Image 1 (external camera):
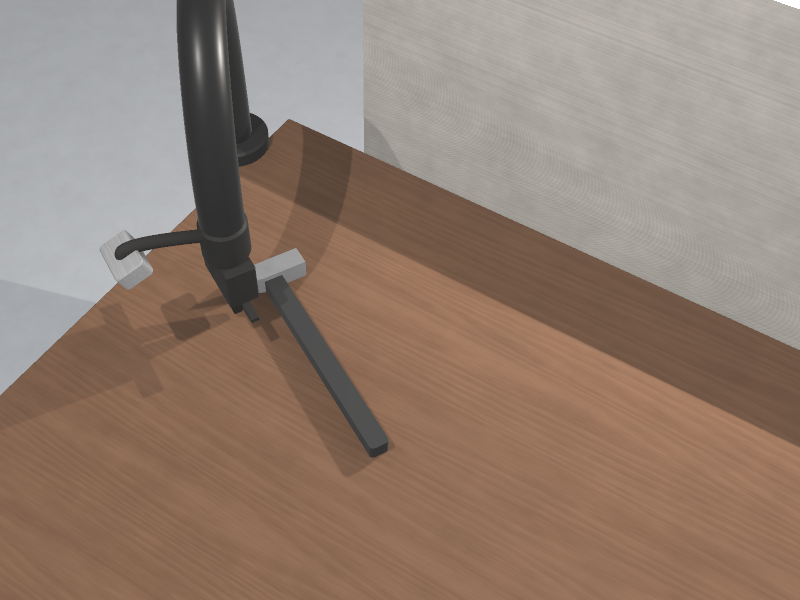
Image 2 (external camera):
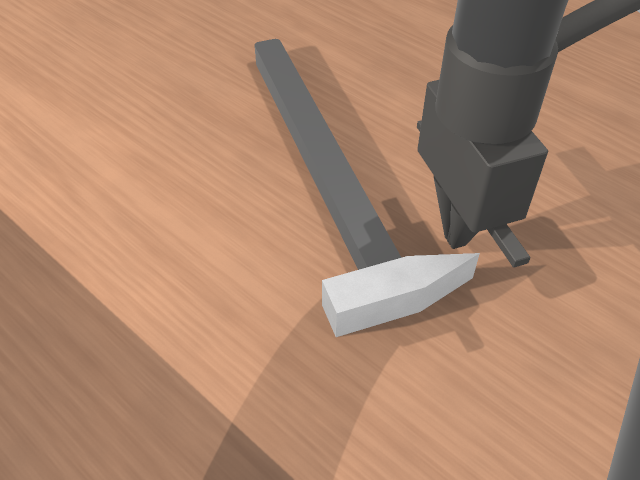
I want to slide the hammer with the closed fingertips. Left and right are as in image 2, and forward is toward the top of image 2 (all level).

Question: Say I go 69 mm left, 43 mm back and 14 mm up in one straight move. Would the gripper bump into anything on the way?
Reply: Yes.
